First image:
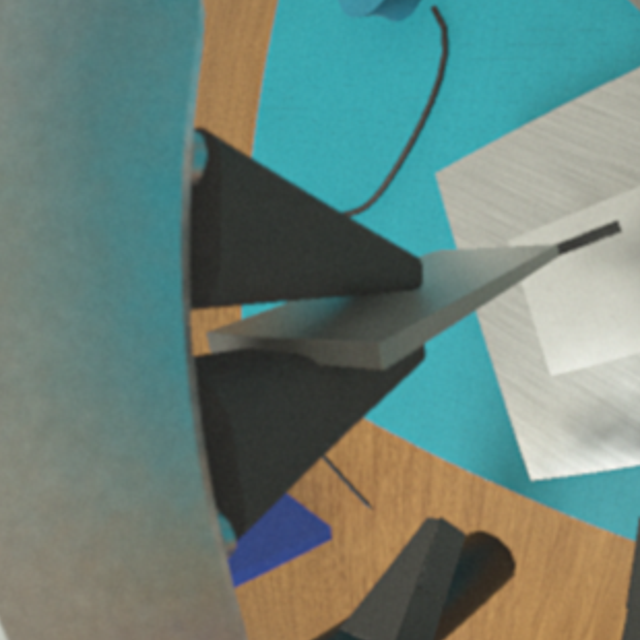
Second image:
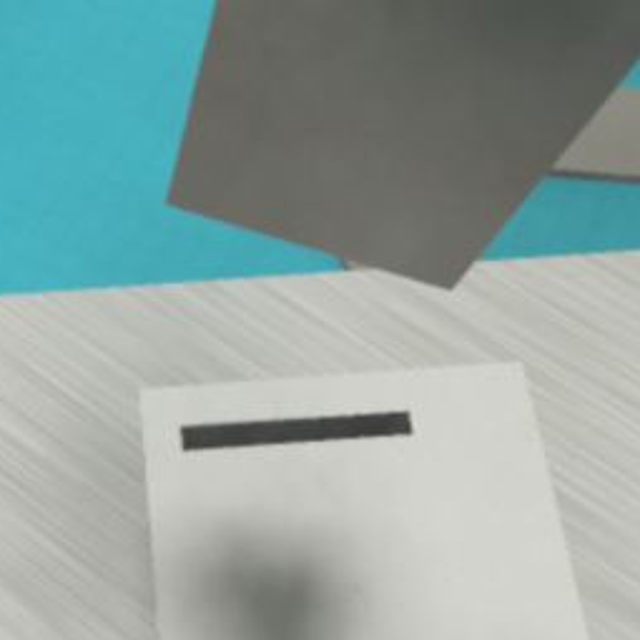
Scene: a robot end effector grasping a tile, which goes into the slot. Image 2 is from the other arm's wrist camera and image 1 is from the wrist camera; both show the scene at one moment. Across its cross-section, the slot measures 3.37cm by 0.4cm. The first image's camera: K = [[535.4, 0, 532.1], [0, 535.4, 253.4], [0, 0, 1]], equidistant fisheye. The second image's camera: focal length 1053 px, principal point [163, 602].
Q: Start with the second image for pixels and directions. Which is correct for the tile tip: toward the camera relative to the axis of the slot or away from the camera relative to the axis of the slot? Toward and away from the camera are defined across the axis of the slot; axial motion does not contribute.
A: Toward

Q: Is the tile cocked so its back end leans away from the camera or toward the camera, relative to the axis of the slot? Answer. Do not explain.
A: Toward

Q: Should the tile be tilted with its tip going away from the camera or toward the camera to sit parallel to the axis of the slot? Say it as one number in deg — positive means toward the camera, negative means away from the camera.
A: 7.5

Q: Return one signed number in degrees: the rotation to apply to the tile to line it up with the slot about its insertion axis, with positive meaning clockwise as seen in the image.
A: -17.3

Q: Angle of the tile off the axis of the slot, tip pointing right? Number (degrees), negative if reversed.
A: -10.7

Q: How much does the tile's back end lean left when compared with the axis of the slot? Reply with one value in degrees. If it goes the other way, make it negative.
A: -10.7
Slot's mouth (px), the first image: [572, 243]
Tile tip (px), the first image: [495, 253]
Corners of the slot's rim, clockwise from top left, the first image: [527, 255], [617, 219], [621, 231], [531, 266]
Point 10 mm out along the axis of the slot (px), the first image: [558, 245]
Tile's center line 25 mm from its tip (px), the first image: [451, 272]
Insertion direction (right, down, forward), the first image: [0.49, -0.05, 0.87]
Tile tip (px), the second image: [312, 237]
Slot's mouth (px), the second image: [296, 429]
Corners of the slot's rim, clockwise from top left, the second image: [180, 426], [409, 409], [413, 433], [182, 450]
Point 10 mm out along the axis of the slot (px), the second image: [304, 391]
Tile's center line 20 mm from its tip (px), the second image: [373, 116]
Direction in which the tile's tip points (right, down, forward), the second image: [-0.14, 0.22, 0.97]
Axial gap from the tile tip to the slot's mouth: 40.9 mm
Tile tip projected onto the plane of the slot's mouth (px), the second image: [279, 432]
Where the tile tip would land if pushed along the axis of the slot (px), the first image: [566, 247]

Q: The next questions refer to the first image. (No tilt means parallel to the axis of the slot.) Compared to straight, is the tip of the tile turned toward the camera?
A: No

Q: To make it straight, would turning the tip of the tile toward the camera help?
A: Yes

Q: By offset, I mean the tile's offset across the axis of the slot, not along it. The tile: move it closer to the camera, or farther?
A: Closer

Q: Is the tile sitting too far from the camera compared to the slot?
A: Yes
